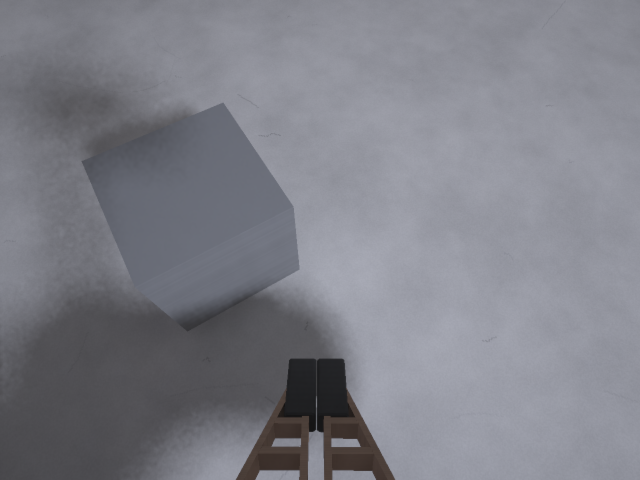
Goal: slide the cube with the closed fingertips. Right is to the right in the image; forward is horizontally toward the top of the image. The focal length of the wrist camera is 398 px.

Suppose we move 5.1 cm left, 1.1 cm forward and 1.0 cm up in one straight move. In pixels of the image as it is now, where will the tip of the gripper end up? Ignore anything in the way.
(173, 328)

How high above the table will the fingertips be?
6.0 cm

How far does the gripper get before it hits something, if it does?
All the way

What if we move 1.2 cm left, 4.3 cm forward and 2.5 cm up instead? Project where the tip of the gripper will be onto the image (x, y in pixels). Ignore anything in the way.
(283, 229)

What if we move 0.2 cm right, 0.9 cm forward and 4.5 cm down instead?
(320, 363)
